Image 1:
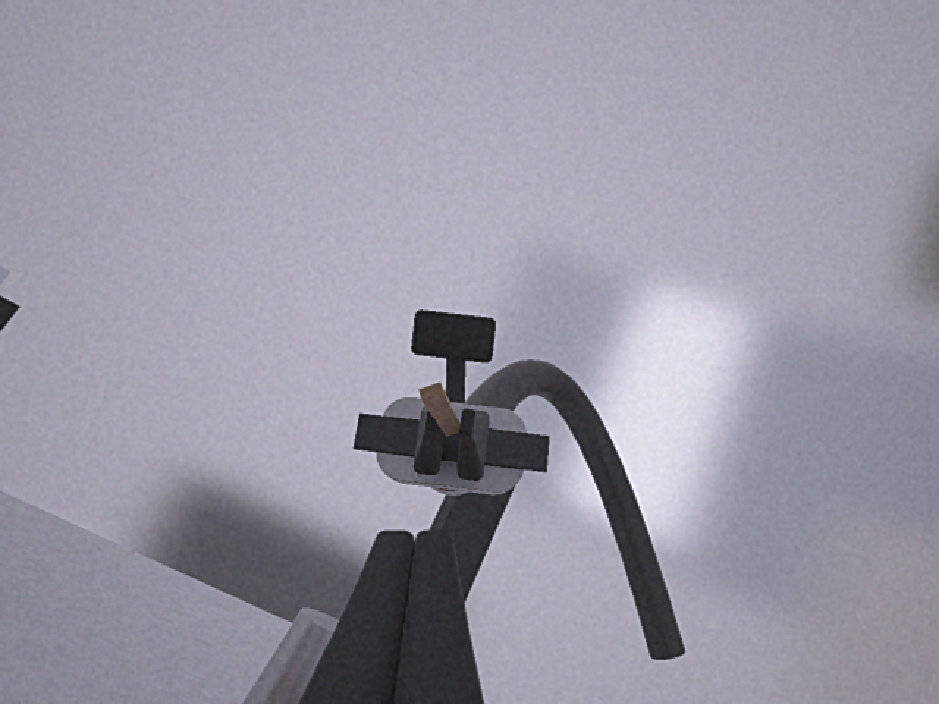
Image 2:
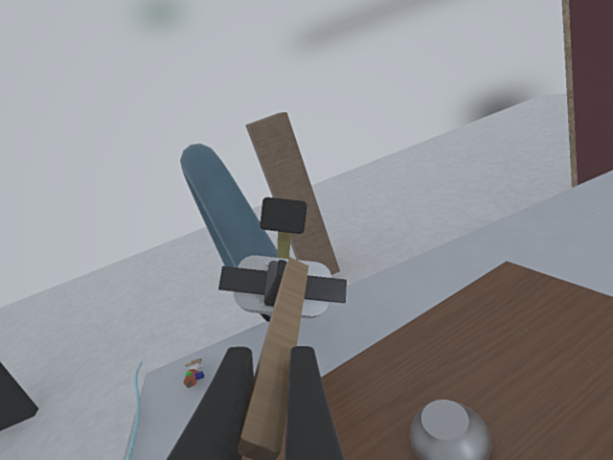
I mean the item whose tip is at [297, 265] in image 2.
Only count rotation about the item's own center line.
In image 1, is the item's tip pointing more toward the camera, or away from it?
toward

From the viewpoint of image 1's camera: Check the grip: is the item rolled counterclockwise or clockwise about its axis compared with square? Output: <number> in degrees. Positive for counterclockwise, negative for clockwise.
25

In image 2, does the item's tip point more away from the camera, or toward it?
away
